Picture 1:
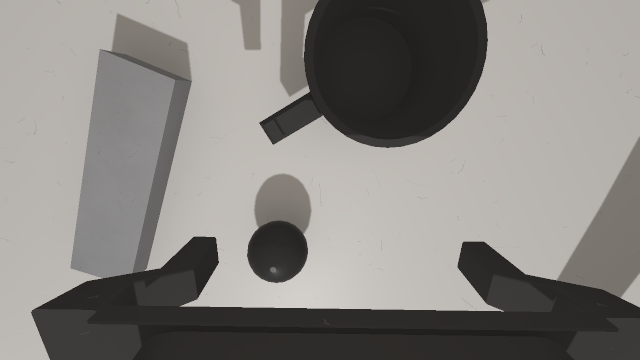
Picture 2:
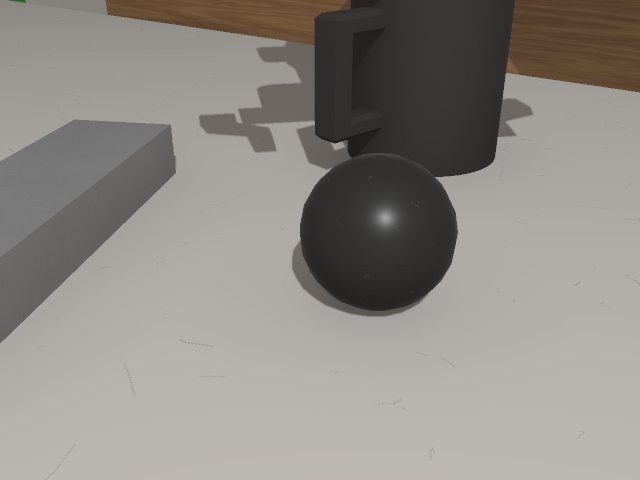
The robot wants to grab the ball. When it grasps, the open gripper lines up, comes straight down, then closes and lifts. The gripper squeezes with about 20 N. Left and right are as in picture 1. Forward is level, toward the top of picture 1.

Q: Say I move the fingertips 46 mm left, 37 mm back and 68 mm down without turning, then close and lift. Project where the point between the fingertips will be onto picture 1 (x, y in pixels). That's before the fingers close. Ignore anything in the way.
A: (267, 243)

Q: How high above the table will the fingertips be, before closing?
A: 24 mm

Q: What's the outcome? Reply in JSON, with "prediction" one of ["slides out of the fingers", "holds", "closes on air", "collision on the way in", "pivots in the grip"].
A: {"prediction": "holds"}
